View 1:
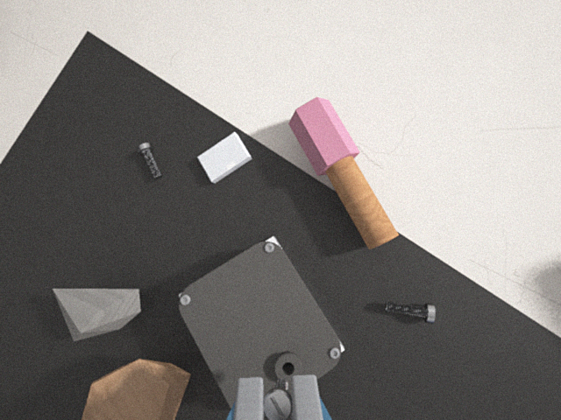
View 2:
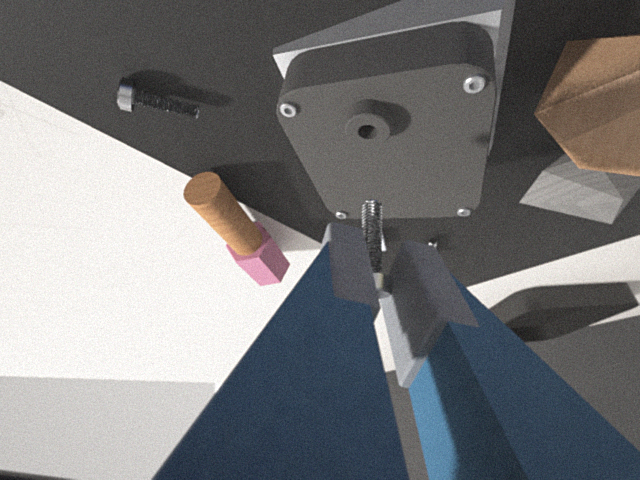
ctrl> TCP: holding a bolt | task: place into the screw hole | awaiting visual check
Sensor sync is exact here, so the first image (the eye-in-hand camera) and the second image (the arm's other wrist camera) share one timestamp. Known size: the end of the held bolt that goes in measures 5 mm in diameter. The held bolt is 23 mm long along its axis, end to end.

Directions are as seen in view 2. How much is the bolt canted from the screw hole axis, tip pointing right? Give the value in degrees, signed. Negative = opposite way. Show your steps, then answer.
Tip at (372, 204)
10 mm back along its center line: (371, 241)
If it were straight, that would be at (368, 240)
The difference has a component of 3.4 px right
At about 4.25 px/mm, that's 3.4 / 4.25 = 0.8 mm
Its tail end leans asin(0.8 / 10) = 5° that way, so its tip points left
=> -5
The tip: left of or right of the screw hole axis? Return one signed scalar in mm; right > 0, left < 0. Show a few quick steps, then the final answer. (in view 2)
Tip at (372, 204), screw hole at (367, 132)
Gap along the axis ≈ 22.3 mm
Pushed straight in, it lands at (379, 135)
Its miss has a component of 12.3 px right
Scale that way ≈ 3.67 px/mm
Offset = 12.3 / 3.67 = 3.4 mm
=> +3.4
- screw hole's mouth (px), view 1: (288, 368)
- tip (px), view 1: (282, 385)
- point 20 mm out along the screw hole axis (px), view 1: (290, 382)
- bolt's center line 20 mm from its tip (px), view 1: (277, 403)
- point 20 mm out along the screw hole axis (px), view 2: (360, 193)
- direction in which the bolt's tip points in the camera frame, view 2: [0.07, -0.92, 0.38]
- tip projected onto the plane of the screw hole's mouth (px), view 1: (280, 369)
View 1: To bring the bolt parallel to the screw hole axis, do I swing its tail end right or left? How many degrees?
right, 5°
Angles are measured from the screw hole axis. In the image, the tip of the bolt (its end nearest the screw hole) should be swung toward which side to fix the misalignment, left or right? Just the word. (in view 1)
left
